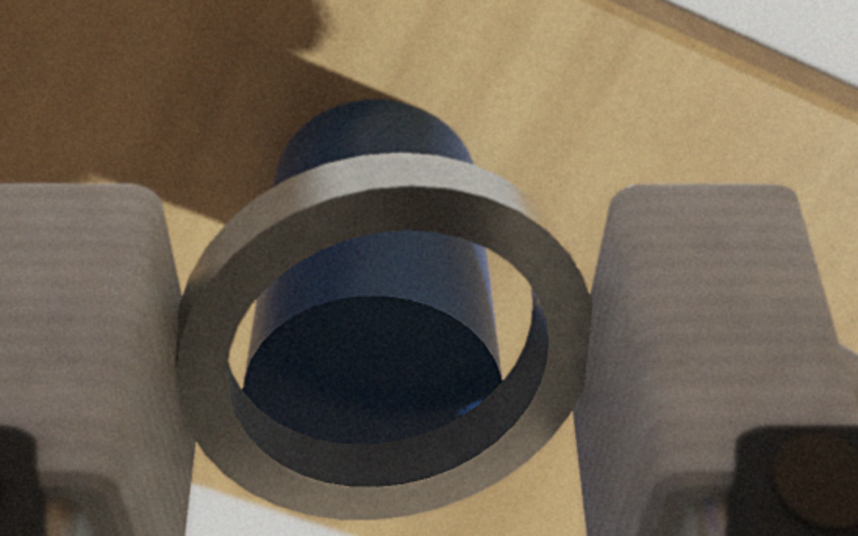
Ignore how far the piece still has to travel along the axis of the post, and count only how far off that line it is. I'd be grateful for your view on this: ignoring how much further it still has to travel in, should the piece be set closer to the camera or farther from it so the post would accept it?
farther
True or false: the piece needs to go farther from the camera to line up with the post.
True
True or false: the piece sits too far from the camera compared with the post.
False
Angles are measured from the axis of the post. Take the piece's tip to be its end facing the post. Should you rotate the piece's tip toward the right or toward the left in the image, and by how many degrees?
Toward the right, 9°
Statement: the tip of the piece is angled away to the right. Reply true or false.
false
